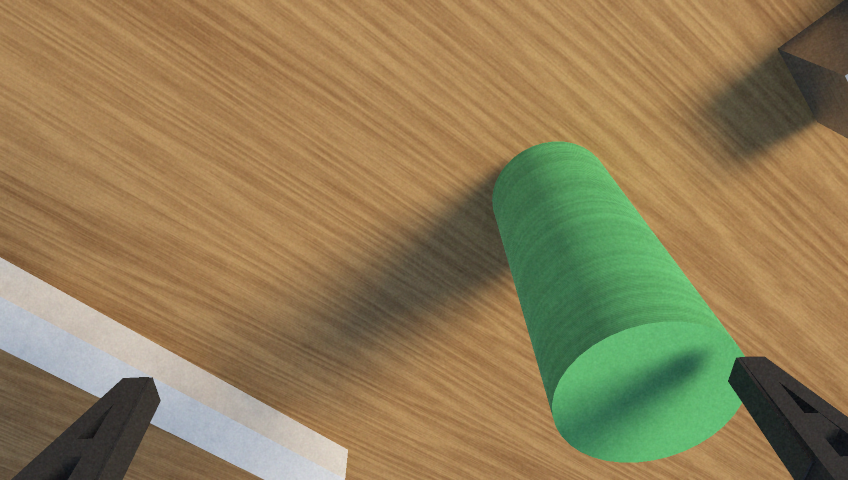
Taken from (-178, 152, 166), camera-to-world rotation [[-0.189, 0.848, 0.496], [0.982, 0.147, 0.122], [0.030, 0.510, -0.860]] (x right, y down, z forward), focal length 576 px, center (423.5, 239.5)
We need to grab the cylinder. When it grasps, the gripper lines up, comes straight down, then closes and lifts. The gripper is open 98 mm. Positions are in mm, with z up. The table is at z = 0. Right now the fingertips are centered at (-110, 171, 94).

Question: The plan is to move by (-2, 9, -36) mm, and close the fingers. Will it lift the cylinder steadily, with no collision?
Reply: No

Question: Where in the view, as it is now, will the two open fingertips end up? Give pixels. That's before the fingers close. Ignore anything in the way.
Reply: (259, 269) and (696, 256)
